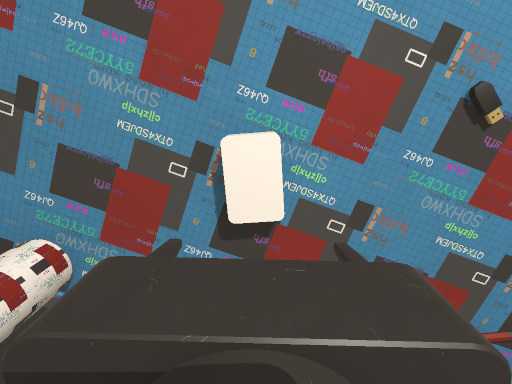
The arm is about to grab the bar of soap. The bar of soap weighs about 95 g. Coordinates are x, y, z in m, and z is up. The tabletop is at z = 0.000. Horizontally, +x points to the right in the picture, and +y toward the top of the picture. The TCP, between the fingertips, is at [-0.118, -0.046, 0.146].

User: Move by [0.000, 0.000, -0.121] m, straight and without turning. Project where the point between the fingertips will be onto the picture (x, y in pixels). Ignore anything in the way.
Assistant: [258, 189]

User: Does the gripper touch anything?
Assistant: No.
